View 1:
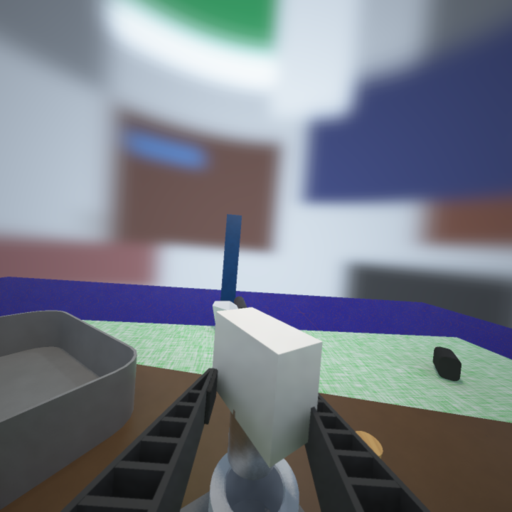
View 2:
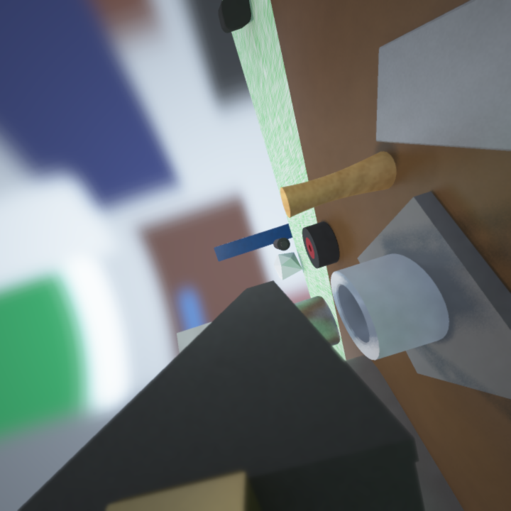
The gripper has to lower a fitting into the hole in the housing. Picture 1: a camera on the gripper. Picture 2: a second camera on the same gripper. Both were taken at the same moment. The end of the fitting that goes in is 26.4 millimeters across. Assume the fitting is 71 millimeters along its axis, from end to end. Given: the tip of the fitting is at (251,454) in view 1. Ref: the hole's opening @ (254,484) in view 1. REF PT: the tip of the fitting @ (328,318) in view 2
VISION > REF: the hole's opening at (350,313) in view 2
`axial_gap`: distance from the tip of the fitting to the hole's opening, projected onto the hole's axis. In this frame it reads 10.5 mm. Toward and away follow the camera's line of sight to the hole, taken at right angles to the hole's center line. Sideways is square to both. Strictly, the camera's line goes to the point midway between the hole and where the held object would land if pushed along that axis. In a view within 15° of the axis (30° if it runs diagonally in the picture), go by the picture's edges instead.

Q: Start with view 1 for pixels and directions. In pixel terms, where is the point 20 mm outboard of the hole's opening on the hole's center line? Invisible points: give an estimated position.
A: (257,446)
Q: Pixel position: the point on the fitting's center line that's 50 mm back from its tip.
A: (258,363)
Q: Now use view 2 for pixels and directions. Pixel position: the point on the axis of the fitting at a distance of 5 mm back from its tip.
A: (320,321)
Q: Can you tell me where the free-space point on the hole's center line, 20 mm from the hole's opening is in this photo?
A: (314,324)
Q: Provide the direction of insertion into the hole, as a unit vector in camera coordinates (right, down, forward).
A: [0.95, -0.31, -0.02]
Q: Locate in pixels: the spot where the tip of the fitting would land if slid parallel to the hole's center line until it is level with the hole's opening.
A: (347,312)
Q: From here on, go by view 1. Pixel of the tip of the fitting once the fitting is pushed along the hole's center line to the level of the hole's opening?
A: (250,473)
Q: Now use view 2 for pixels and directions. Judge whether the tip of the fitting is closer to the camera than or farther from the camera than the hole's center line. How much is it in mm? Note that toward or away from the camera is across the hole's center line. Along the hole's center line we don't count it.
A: Farther, 5.5 mm
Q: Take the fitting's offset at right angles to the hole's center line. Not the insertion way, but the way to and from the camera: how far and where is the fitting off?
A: 5.5 mm too far from the camera
